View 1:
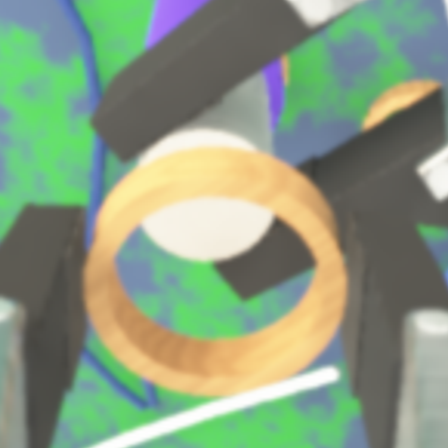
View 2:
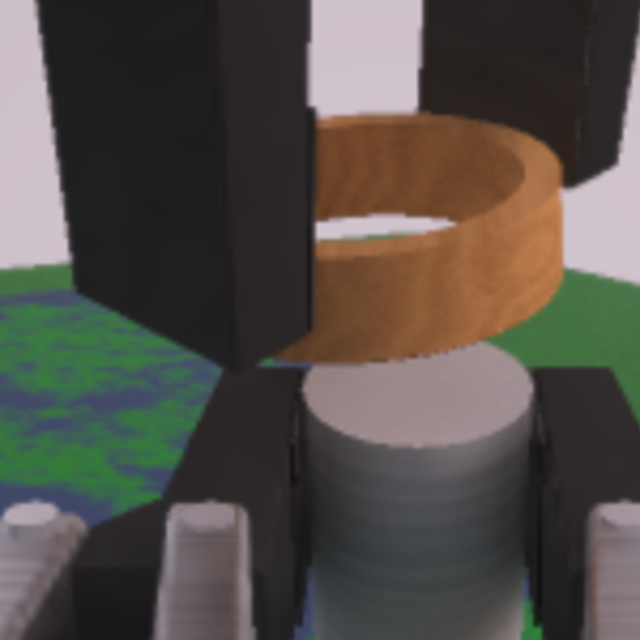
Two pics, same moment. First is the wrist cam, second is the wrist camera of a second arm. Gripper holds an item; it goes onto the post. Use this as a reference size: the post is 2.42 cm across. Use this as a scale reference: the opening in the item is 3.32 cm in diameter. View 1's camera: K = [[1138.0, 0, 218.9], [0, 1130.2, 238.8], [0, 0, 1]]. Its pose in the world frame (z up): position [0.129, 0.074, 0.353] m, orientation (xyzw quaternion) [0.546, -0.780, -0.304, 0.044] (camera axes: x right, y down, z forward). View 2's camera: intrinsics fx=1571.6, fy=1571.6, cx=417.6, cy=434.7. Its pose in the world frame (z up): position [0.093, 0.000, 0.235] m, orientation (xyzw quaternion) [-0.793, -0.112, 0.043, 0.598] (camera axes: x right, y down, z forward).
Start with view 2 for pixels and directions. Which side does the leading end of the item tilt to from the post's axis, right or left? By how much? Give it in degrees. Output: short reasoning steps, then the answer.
Leading end at (365, 276)
10 mm back along its center line: (358, 184)
If it were straight, that would be at (363, 185)
The difference has a component of 5.2 px left
At about 10.05 px/mm, that's 5.2 / 10.05 = 0.5 mm
Its tail end leans asin(0.5 / 10) = 3° that way, so its leading end points right
=> right, 3°
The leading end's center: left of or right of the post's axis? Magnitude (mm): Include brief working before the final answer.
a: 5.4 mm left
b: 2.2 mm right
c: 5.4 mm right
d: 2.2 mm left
Leading end at (365, 276), post at (418, 385)
Gap along the axis ≈ 12.1 mm
Pushed straight on, it lands at (367, 378)
Its miss has a component of 50.3 px left
Scale that way ≈ 9.4 px/mm
Offset = 50.3 / 9.4 = 5.4 mm
=> a
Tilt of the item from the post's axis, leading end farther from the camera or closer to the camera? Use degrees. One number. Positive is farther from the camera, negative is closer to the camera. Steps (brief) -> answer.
Leading end at (365, 276)
10 mm back along its center line: (358, 184)
If it were straight, that would be at (363, 185)
The difference has a component of 1.8 px farther from the camera
At about 3.97 px/mm, that's 1.8 / 3.97 = 0.5 mm
Its tail end leans asin(0.5 / 10) = 3° that way, so its leading end points closer to the camera
=> -3
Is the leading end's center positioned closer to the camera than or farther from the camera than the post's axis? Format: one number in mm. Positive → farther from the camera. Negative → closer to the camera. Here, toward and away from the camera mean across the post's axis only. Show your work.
View 2: leading end at (365, 276), post at (418, 385)
View 1: leading end at (216, 256), post at (205, 197)
Let g be the gap along the axis, d the offset away from view 2's camera, and s the offset to the right in view 2
s ≈ -5.4 mm
In view 2 it looks 11.2 mm out along the axis: 0.86 g + 0.5 d + 0.01 s = 11.2
In view 1 it looks 2.3 mm across the axis (right is positive): -0.75 d - 0.66 s = 2.3
Solving: g = 12.1 mm, d = 1.7 mm
=> 1.7
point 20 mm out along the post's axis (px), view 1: (202, 249)
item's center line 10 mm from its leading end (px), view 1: (215, 289)
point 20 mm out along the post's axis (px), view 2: (418, 211)
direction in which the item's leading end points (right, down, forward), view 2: [0.05, 0.87, 0.49]
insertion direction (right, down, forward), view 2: [0.00, 0.85, 0.53]
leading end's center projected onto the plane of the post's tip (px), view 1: (217, 225)
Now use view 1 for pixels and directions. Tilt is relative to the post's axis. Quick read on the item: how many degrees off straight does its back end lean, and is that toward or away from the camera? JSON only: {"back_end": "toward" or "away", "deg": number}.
{"back_end": "away", "deg": 4}
